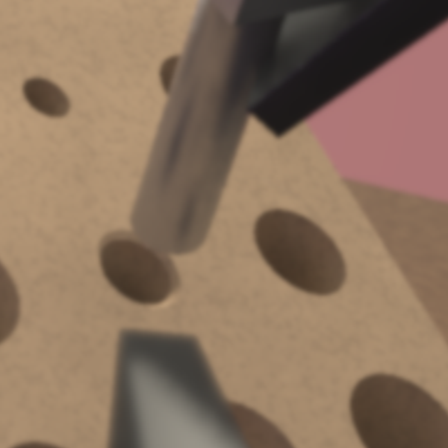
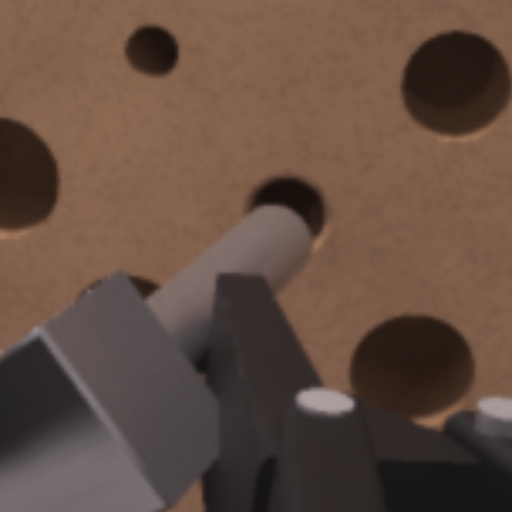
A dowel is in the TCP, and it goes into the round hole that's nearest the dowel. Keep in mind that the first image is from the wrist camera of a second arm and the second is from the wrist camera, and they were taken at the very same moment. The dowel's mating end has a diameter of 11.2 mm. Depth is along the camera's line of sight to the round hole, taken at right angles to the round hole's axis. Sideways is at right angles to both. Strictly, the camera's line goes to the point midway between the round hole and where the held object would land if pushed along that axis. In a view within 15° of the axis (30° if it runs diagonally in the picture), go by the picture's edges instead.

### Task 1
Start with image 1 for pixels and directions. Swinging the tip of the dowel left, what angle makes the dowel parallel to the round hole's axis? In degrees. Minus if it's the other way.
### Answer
14
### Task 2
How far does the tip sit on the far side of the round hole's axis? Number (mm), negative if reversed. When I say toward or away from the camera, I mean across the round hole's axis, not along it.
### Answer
-0.8
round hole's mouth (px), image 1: [138, 268]
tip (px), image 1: [168, 224]
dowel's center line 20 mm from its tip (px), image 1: [202, 124]
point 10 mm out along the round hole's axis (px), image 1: [172, 226]
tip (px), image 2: [275, 242]
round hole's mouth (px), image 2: [286, 217]
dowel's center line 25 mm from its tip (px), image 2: [205, 308]
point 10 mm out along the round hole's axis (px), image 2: [281, 237]
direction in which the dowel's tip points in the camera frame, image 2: [0.51, -0.22, 0.83]
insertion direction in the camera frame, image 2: [0.26, -0.18, 0.95]
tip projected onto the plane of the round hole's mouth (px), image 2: [281, 221]
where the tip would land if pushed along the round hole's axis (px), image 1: [133, 268]
